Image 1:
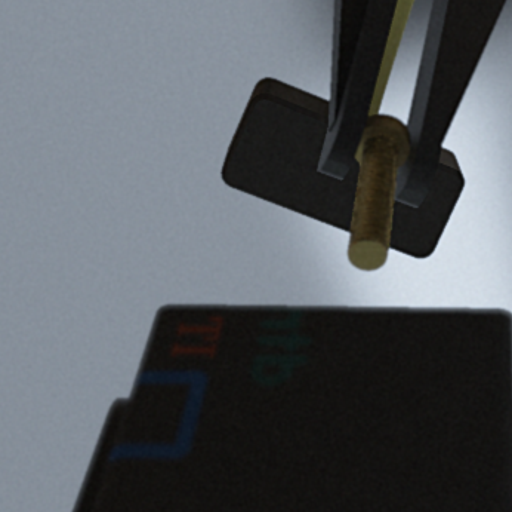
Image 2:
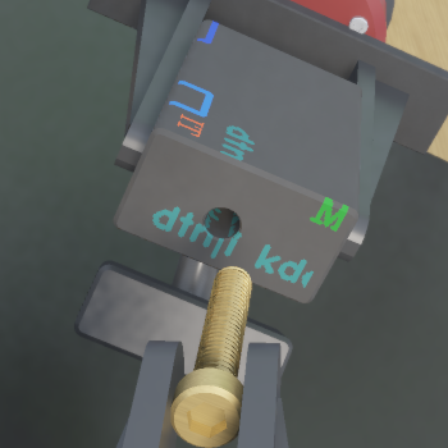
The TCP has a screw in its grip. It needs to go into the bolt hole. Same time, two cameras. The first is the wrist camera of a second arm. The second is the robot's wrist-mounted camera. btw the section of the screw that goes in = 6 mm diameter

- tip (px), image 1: (367, 256)
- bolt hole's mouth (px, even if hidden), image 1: (325, 361)
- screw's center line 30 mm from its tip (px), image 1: (382, 140)
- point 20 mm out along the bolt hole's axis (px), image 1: (342, 242)
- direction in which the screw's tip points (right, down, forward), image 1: [0.00, 0.49, -0.87]
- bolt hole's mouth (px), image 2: (221, 224)
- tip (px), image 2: (233, 282)
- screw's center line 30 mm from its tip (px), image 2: (208, 411)
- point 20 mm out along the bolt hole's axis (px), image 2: (204, 291)
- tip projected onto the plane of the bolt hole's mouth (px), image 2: (253, 191)
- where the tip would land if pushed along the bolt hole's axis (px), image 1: (349, 411)
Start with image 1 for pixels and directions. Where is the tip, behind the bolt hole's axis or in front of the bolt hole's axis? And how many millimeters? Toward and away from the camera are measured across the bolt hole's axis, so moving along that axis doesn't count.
behind, 8.5 mm
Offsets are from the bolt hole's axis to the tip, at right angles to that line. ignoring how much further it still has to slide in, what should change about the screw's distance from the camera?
make it closer
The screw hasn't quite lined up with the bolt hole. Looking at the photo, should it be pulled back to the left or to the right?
It should be pulled back to the left.
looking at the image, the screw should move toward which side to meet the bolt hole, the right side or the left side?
the left side
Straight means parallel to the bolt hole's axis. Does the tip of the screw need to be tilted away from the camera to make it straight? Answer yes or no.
yes
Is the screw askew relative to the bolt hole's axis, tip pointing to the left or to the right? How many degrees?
left, 0.5°
